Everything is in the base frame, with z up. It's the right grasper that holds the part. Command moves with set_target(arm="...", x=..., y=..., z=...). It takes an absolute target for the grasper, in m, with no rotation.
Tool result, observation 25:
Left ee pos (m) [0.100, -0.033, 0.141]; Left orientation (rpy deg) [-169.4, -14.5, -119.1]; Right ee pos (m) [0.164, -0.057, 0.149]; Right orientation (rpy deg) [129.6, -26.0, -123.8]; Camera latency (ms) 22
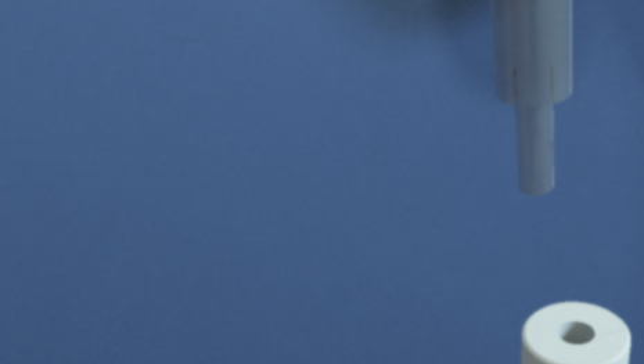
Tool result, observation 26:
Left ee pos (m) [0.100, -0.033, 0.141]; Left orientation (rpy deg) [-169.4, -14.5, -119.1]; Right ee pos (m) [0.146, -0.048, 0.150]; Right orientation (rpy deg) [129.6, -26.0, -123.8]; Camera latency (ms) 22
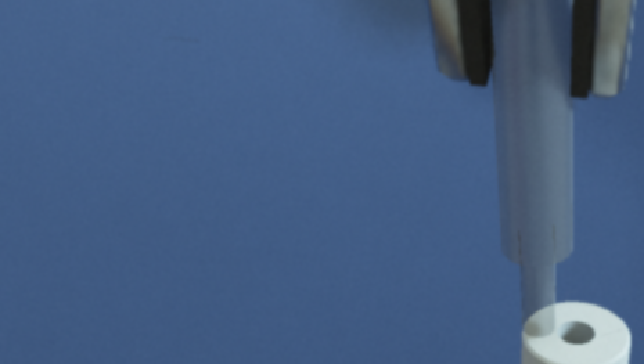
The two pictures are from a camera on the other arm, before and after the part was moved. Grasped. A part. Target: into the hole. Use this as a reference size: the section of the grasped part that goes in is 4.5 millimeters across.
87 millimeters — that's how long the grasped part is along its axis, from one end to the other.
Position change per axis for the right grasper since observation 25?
[-0.018, 0.009, 0.001]
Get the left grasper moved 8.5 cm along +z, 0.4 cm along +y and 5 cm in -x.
set_target(arm="left", x=0.050, y=-0.029, z=0.226)
